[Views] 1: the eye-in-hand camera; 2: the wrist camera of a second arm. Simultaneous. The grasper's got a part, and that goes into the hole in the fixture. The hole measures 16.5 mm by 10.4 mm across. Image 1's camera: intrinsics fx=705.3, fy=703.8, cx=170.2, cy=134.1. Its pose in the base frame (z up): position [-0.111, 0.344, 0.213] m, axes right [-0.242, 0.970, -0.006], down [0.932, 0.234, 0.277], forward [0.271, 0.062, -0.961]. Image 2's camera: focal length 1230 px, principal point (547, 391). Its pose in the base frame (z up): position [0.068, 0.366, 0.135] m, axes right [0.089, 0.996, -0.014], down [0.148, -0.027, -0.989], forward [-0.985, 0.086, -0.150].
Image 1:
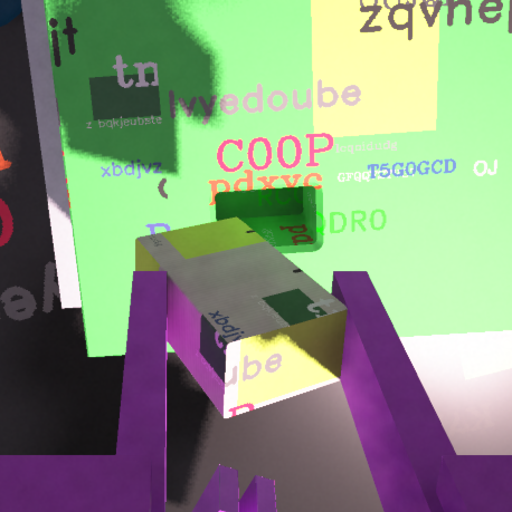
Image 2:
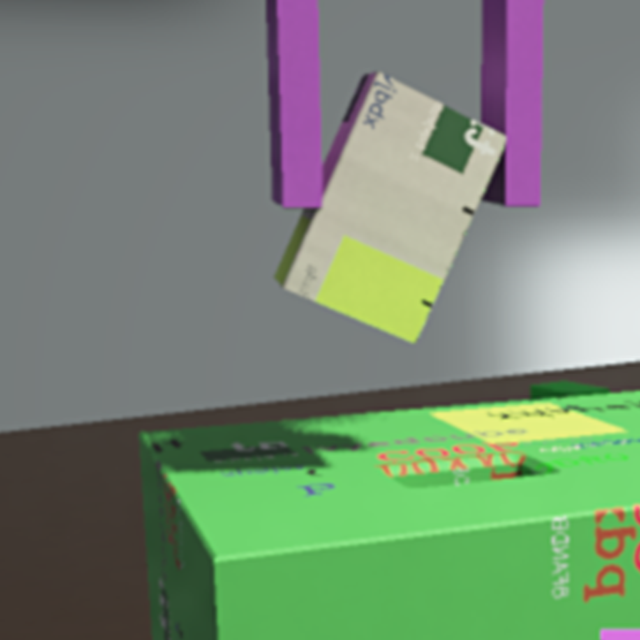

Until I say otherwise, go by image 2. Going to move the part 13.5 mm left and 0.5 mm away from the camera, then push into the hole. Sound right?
Not yet. That move goes the wrong way. Swing the part's back end 26° left, pivoting on its leading end. Turn it 4° counterclockwise, as seen from its back end. Shift the part 13.5 mm right and 0.5 mm away from the camera. Then push it straight in.
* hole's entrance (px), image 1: (266, 220)
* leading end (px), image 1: (187, 257)
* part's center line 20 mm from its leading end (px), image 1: (266, 339)
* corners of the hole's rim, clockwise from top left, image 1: (214, 194), (316, 187), (318, 246), (218, 252)
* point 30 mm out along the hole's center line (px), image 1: (297, 316)
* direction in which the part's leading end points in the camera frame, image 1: [-0.42, -0.31, 0.85]
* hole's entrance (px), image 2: (470, 470)
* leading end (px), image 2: (344, 310)
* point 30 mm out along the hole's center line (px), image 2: (463, 205)
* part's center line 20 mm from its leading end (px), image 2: (417, 144)
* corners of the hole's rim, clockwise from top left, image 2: (387, 468), (519, 455), (554, 471), (414, 486)
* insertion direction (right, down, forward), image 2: [0.01, 0.99, 0.15]
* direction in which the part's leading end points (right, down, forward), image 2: [-0.41, 0.91, 0.06]
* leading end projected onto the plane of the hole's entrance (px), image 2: (350, 475)
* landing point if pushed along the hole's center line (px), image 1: (185, 206)
